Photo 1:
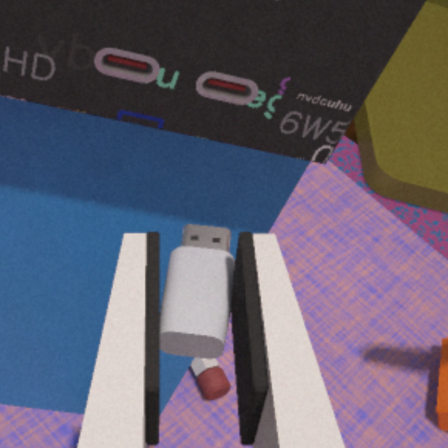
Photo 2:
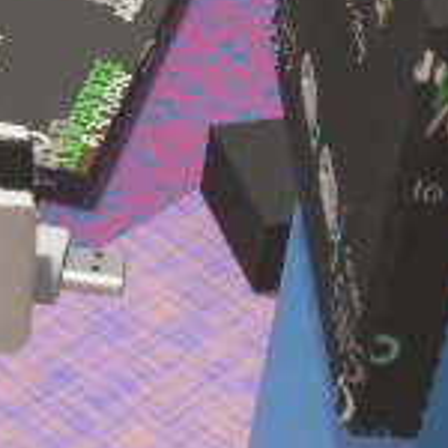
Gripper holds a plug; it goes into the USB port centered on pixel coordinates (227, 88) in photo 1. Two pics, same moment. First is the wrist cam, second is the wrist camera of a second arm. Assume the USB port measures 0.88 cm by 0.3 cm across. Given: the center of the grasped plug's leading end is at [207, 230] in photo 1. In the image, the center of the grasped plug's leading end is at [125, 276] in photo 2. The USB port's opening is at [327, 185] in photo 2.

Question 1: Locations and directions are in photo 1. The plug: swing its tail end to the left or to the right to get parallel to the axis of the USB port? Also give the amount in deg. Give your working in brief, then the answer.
Tip at [207, 230]
20 mm back along its center line: [193, 323]
If it were straight, that would be at [212, 326]
The difference has a component of 18.3 px to the left
At about 6.52 px/mm, that's 18.3 / 6.52 = 2.8 mm
Its tail end leans asin(2.8 / 20) = 8° that way, so its tip points to the right
Answer: right, 8°

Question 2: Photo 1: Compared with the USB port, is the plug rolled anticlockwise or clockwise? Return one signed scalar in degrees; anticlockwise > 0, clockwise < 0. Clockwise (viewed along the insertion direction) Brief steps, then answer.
Across its tip, its midline runs from [183, 227] to [231, 232]
Matched to the USB port, that would run from [184, 223] to [229, 236]
So it's rolled about 15° anticlockwise
Answer: 15

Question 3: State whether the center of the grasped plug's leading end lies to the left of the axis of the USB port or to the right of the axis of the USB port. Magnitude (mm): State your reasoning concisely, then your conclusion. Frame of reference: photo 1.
Tip at [207, 230], USB port at [227, 88]
Gap along the axis ≈ 20.6 mm
Pushed straight in, it lands at [202, 148]
Its miss has a component of 29.0 px to the left
Scale that way ≈ 5.57 px/mm
Offset = 29.0 / 5.57 = 5.2 mm
Answer: left, 5.2 mm

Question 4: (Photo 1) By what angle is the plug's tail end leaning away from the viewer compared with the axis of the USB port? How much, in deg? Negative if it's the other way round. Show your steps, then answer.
Tip at [207, 230]
20 mm back along its center line: [193, 323]
If it were straight, that would be at [212, 326]
The difference has a component of 3.8 px toward the viewer
At about 3.68 px/mm, that's 3.8 / 3.68 = 1.0 mm
Its tail end leans asin(1.0 / 20) = 3° that way, so its tip points away from the viewer
Answer: -3

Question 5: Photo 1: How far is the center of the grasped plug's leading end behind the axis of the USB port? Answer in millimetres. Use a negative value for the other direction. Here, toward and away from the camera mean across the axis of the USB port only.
13.0

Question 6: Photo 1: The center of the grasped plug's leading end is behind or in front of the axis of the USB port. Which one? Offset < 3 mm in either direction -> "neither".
behind
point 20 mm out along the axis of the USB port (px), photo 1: [234, 168]
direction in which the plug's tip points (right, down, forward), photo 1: [0.15, -0.78, 0.61]
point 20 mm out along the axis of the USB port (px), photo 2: [143, 176]
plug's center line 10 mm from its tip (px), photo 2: [36, 263]
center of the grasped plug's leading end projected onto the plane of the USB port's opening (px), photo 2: [307, 284]
